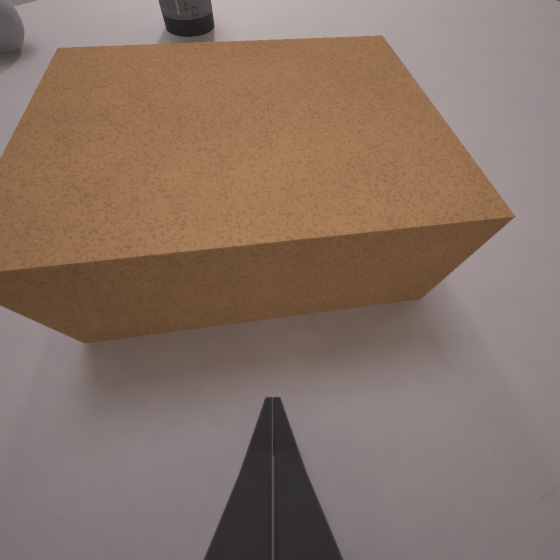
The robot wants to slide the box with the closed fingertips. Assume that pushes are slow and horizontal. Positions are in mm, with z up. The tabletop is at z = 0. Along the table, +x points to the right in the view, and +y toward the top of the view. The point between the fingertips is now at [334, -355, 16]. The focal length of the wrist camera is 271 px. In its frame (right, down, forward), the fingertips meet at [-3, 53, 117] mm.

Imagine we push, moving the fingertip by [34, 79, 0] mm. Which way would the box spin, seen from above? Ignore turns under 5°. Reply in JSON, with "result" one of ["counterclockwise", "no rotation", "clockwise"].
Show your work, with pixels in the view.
The push goes from [272, 403] to [334, 253].
In the view, it goes mostly up.
The center of mass is at [245, 177]. Projected to the push's height, it's at [247, 202].
The push's line passes right of the center of mass.
Pushing up, right of the center of mass, turns it counterclockwise.
Answer: {"result": "counterclockwise"}

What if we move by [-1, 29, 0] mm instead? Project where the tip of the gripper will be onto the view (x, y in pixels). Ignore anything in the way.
[270, 338]
